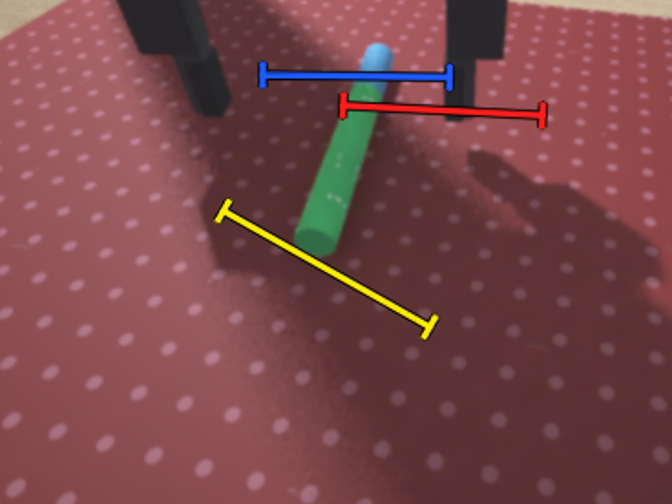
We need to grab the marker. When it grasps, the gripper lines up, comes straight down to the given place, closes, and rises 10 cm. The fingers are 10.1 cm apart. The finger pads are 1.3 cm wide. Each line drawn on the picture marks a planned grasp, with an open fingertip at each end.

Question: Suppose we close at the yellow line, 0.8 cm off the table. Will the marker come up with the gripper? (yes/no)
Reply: no
